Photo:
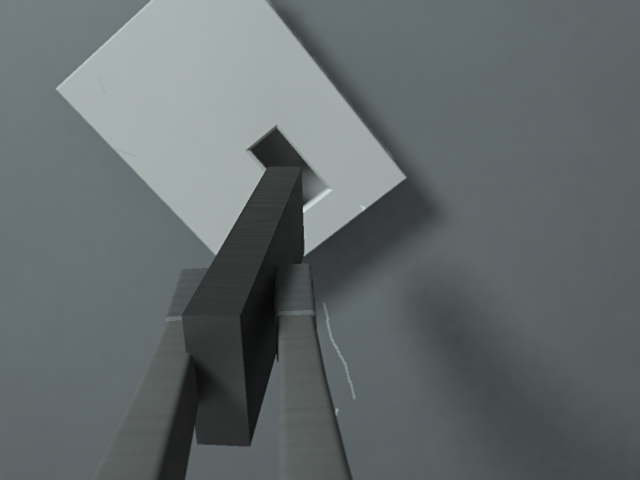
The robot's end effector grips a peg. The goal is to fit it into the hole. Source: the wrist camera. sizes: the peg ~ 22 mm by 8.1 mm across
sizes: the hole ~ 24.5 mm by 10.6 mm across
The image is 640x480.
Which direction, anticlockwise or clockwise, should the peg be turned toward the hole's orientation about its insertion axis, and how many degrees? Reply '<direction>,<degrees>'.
anticlockwise,37

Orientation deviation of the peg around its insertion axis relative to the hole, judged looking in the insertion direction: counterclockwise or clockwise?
clockwise

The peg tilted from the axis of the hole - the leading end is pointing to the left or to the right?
right

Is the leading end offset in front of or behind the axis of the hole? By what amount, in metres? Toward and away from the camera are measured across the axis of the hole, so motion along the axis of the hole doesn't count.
0.002 m in front

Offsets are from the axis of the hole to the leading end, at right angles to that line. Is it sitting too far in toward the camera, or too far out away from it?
Too far in toward the camera

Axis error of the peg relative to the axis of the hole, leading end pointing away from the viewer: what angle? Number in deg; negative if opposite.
0

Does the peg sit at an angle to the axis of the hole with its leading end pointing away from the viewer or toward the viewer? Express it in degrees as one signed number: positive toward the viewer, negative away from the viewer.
0
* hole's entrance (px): (289, 170)
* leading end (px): (286, 210)
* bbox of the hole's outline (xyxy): [249, 128, 328, 210]
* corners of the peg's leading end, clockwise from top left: (267, 166), (301, 166), (304, 251), (272, 251)
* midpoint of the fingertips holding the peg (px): (247, 289)
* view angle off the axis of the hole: 16 degrees
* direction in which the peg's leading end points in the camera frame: [0.10, -0.38, 0.92]
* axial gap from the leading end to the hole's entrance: 0.041 m
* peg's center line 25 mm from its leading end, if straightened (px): (287, 250)
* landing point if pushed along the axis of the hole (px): (285, 165)
